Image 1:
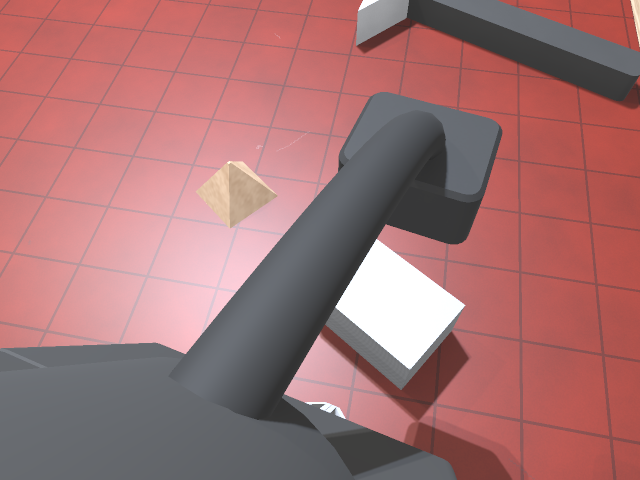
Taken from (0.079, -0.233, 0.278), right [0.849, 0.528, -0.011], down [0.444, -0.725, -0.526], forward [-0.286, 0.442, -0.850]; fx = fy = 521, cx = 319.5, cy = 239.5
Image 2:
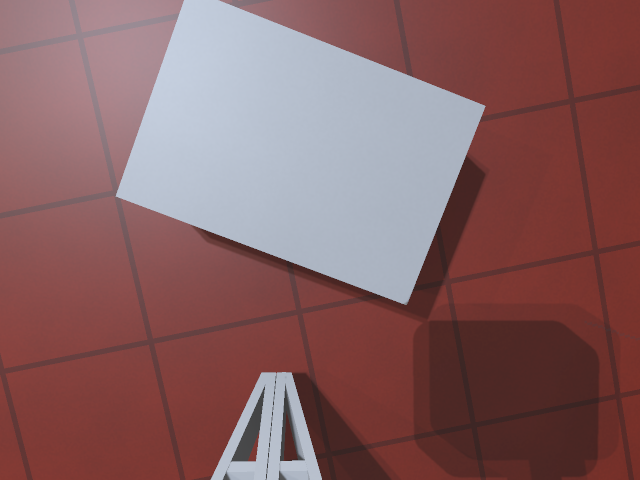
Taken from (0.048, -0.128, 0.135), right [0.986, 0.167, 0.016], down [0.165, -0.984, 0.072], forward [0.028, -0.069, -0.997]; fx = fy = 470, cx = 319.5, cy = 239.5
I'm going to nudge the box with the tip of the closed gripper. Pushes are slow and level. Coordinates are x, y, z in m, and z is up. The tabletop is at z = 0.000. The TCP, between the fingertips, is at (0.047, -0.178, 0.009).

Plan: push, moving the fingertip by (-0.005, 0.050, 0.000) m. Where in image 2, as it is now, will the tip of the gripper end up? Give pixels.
(290, 203)

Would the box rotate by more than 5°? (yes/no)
no

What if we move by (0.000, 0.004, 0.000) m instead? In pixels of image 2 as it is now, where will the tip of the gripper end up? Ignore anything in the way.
(279, 370)
